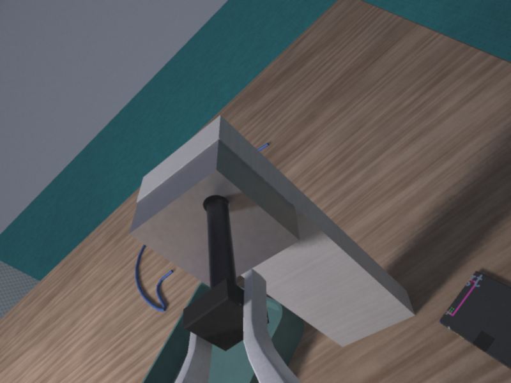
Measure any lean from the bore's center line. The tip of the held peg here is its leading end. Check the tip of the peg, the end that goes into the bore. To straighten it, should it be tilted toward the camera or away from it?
Toward the camera

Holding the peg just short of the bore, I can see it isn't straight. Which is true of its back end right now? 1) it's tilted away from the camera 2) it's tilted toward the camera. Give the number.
2

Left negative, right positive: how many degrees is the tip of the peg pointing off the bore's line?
-5°

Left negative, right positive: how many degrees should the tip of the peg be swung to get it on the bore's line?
5°

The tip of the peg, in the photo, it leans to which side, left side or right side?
left
